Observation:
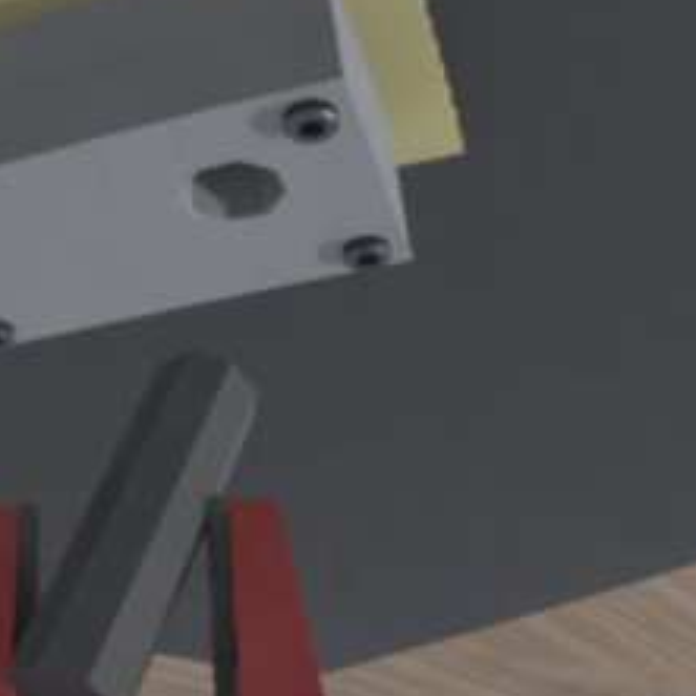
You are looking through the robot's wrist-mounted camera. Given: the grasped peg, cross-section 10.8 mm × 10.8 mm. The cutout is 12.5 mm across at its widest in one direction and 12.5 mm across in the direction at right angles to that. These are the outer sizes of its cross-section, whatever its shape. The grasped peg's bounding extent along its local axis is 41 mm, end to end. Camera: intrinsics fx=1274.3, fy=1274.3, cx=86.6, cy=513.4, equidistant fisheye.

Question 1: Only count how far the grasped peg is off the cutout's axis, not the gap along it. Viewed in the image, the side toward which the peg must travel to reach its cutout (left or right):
Right
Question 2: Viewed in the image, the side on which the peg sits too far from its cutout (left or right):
Left
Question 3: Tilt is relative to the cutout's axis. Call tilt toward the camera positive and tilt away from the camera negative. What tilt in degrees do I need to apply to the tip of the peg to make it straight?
+21.3°
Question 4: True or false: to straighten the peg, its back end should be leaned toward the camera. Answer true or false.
false
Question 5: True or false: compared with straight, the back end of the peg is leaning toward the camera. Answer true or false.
true
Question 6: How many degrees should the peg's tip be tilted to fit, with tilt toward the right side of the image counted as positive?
-19.8°
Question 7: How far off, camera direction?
12 mm too close to the camera.
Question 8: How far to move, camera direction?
12 mm away from the camera.
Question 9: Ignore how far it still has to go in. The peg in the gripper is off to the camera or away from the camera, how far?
To the camera, 12 mm.
